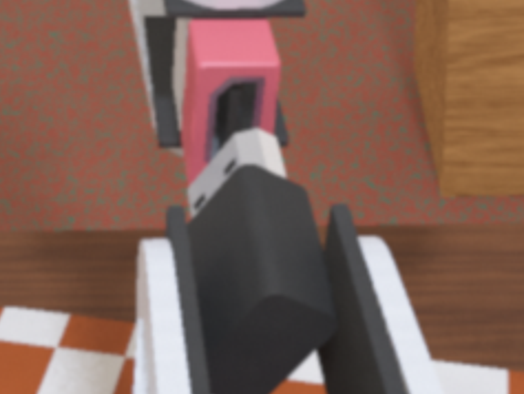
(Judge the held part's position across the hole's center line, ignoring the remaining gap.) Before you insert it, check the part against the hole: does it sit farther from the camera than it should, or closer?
Closer

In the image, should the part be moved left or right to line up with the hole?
Right

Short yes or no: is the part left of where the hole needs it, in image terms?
Yes

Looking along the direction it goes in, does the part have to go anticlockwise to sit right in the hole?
Yes
